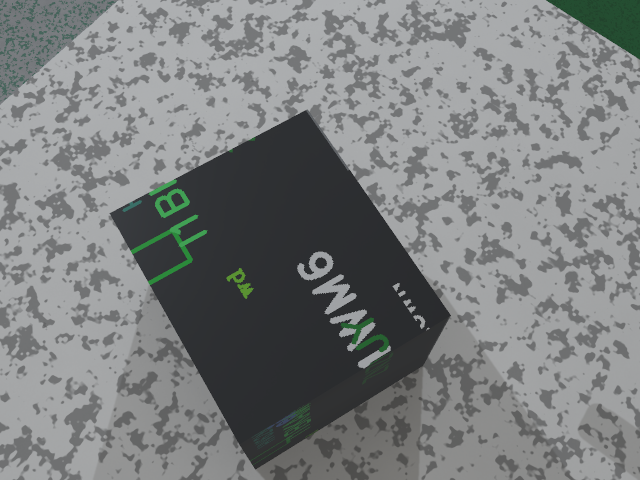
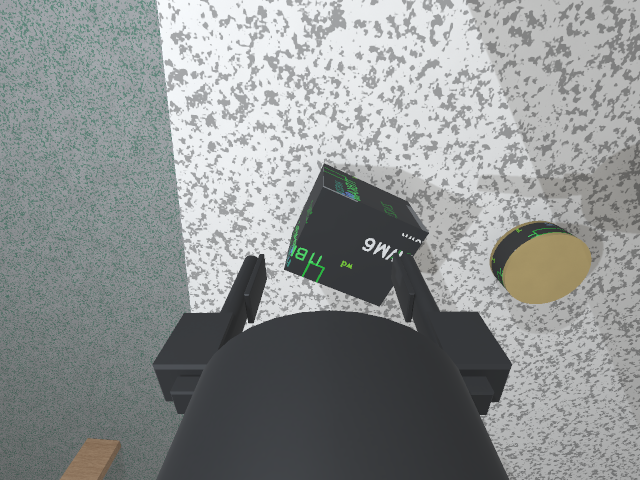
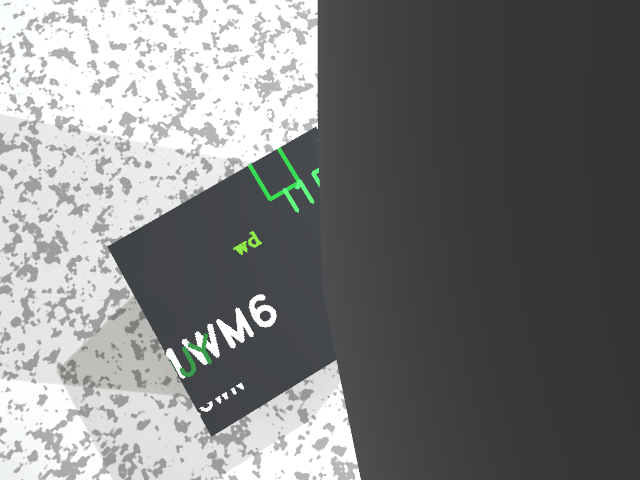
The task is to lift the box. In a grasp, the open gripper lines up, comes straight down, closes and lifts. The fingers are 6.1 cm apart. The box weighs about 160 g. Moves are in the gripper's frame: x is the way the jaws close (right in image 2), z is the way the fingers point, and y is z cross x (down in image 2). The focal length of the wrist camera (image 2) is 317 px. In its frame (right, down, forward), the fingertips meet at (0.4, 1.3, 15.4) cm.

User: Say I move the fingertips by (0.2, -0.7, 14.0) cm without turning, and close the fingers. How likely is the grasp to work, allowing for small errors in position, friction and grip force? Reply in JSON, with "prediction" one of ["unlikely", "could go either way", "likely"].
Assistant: {"prediction": "unlikely"}

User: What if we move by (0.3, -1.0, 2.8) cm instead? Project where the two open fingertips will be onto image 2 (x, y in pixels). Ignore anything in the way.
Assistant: (278, 223) and (389, 222)

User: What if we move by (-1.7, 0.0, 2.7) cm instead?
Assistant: (244, 241) and (352, 240)

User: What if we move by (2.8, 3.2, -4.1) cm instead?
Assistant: (323, 383) and (472, 384)

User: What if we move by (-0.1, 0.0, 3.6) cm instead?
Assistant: (274, 235) and (379, 233)

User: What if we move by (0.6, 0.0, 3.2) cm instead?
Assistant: (285, 237) and (391, 236)

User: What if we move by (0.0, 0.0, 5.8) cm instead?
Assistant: (281, 220) and (375, 219)

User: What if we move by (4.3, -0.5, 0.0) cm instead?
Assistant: (355, 257) and (485, 256)

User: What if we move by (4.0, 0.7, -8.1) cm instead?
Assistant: (368, 446) and (603, 447)
